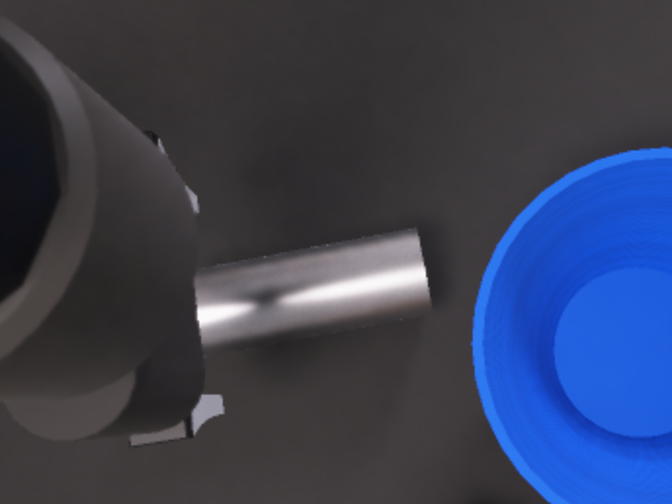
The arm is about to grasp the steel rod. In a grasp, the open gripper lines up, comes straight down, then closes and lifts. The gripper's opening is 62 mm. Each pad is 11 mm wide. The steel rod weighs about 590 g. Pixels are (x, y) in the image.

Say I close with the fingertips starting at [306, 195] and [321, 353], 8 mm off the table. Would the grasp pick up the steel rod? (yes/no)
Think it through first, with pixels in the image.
Way in: clear.
The fingers overlap it by 25 mm from their tips.
Width at the pads: 33 mm
Once gripped, the pads press on it head-on.
Weight: about 590 g
Center of mass: [309, 292], 1 mm horizontally from the middle of where it's gripped
The pads can hold that.
Answer: yes
